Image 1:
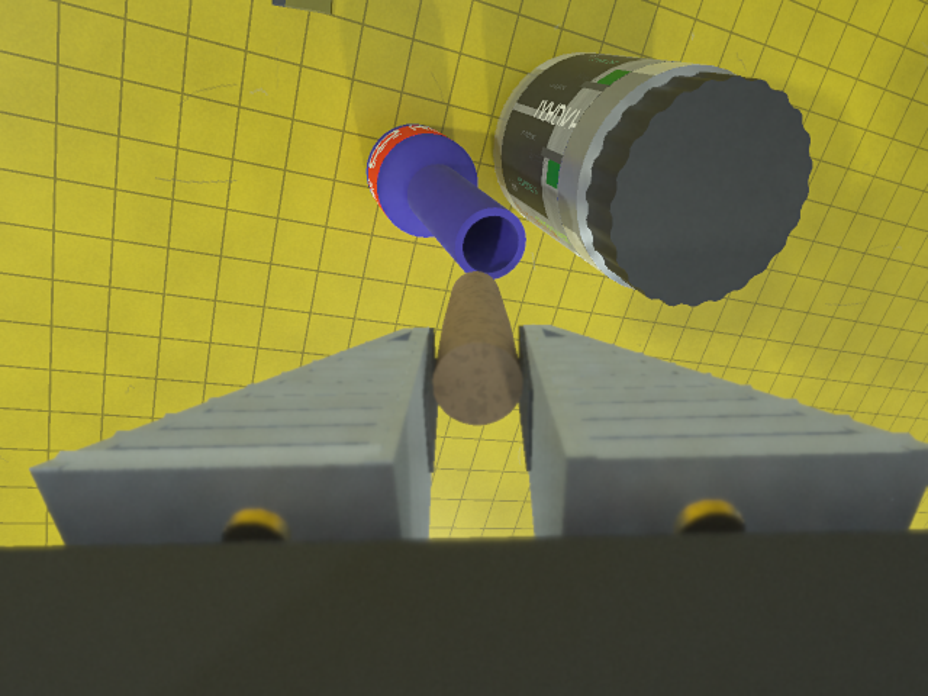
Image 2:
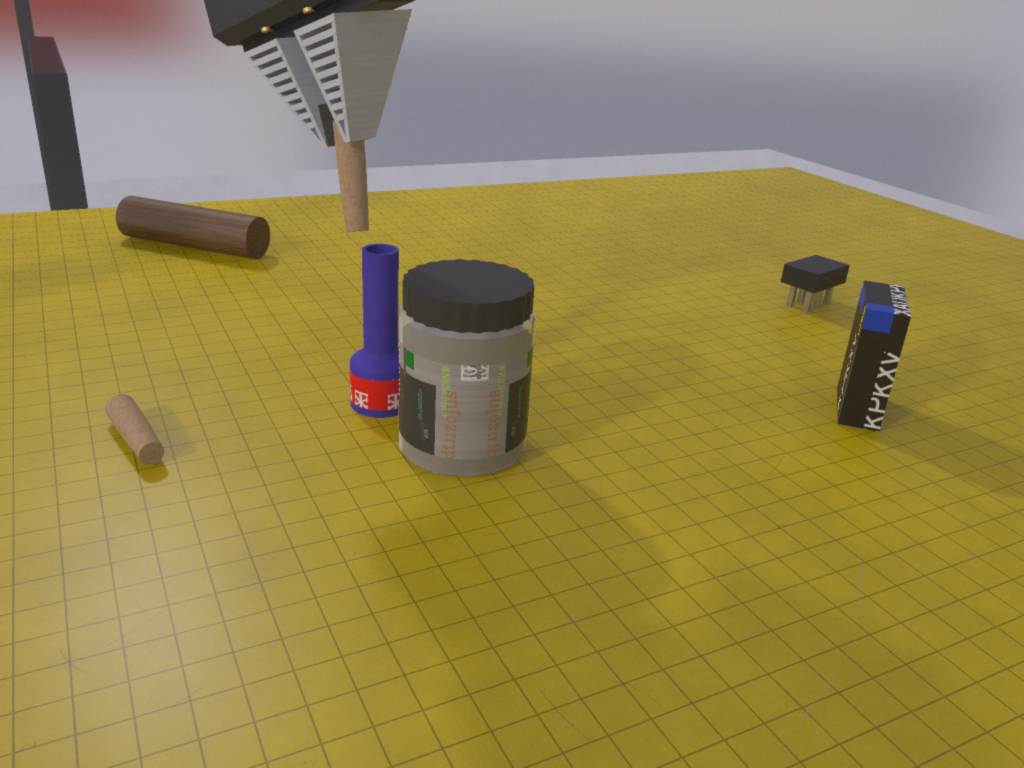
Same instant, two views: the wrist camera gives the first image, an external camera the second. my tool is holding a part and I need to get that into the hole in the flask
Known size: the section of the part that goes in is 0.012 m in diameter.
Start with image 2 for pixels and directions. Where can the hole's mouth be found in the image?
(380, 249)
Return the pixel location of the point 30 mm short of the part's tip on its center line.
(351, 159)
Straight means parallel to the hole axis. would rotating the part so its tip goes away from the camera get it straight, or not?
yes
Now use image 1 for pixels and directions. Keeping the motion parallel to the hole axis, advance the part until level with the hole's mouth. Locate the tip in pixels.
(464, 281)
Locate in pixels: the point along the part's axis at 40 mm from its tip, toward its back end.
(477, 368)
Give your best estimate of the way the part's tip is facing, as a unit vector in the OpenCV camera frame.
[0.01, -0.35, 0.94]
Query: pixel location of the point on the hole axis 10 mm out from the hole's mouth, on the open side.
(507, 259)
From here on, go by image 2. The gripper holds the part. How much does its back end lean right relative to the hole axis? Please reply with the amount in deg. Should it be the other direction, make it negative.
-4.1
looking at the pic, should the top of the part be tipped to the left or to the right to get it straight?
right
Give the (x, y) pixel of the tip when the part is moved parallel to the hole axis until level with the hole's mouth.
(357, 248)
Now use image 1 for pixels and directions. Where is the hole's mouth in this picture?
(490, 244)
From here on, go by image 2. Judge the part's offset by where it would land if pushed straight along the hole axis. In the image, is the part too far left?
Yes
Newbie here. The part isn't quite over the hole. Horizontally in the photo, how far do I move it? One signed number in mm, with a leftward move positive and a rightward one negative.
-9.6 mm
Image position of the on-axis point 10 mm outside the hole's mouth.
(380, 226)
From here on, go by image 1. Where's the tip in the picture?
(475, 294)
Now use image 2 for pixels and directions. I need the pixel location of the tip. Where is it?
(357, 230)
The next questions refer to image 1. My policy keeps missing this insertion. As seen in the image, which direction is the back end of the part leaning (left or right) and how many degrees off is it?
Left, 17.1 degrees
